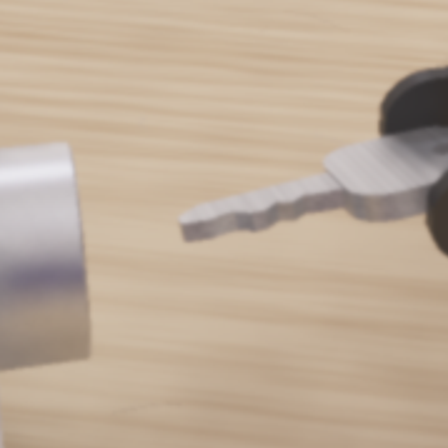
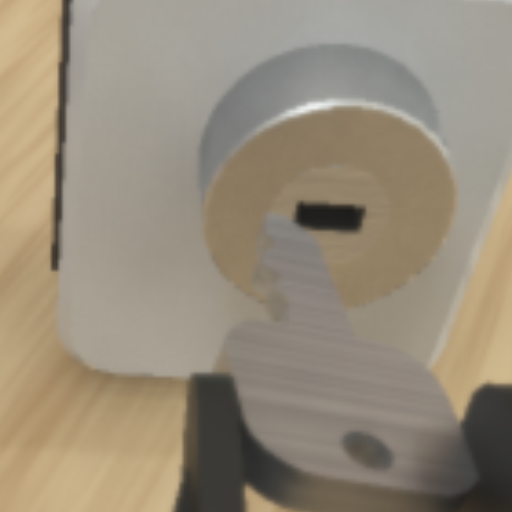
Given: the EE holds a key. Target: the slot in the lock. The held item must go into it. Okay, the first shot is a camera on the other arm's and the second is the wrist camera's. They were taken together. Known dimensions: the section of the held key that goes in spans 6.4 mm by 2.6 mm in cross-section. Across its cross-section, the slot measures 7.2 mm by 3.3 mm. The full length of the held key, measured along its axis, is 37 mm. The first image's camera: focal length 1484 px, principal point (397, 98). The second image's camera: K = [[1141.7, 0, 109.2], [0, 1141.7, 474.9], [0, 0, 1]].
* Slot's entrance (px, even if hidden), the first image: (79, 249)
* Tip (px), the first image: (181, 230)
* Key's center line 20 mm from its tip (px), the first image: (343, 188)
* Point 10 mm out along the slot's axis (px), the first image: (162, 240)
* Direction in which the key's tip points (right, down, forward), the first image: [-0.93, 0.22, -0.29]
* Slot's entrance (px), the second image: (328, 217)
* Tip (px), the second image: (272, 226)
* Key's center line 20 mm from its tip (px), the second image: (317, 354)
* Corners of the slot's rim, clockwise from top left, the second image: (297, 201), (366, 206), (359, 232), (291, 227)
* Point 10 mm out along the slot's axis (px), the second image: (339, 277)
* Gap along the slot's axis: 11 mm
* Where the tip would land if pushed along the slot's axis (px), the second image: (264, 159)
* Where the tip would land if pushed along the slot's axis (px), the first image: (83, 241)
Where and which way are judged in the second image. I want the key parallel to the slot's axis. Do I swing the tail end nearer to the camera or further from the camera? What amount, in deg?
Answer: Further, 4°
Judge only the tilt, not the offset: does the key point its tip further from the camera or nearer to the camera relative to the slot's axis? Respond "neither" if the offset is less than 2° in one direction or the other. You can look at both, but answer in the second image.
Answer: Further
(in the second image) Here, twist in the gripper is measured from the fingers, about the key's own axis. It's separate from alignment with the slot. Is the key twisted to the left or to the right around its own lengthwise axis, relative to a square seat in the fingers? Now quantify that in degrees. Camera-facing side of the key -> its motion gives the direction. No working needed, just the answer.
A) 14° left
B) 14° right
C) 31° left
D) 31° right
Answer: B
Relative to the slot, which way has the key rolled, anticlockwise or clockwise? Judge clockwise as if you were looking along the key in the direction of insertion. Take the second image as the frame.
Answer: Clockwise
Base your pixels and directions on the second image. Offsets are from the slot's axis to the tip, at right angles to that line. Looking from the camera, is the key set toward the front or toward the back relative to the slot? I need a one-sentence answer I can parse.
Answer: It is set toward the front.
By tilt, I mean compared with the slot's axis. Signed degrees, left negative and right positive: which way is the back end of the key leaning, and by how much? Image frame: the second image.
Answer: +7°
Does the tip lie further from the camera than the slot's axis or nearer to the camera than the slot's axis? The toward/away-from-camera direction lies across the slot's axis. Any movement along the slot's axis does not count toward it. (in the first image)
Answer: Nearer
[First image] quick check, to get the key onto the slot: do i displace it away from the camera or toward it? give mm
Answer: away from the camera, 10 mm
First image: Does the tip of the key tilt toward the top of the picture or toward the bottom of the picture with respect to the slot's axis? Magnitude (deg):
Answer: Down, 8°
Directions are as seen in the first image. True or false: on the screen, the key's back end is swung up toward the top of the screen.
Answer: True
